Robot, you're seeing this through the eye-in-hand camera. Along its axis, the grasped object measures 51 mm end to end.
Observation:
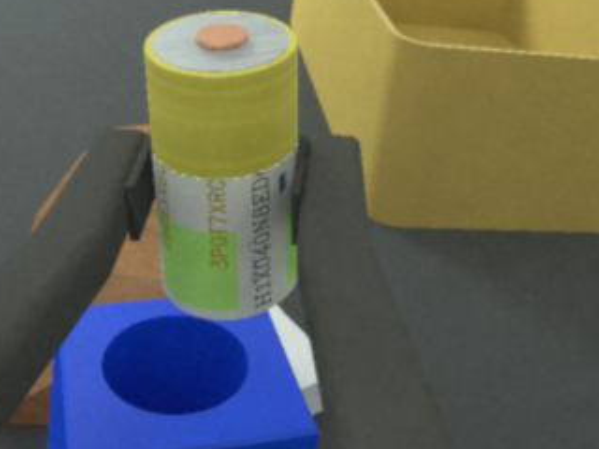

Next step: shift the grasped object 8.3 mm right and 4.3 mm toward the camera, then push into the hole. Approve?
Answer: Not yet. That move goes the wrong way. Tilt the grasped object's top 8° right and 6° away from the camera, pivoting on its leading end. Move the grasped object 8.3 mm left and 4.3 mm toward the camera. Then push it straight in.

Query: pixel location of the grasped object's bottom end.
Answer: (230, 273)

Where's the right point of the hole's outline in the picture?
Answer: (248, 366)

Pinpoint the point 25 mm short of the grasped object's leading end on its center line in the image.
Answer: (226, 163)

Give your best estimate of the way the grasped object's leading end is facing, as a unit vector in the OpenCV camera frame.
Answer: [-0.02, 0.92, 0.39]

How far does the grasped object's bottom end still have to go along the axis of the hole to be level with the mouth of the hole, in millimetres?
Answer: 17.6 mm

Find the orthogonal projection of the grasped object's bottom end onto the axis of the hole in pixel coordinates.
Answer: (185, 283)

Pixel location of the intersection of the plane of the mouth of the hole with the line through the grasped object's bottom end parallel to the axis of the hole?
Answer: (221, 349)

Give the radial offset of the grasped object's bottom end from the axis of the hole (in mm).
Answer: 9.3
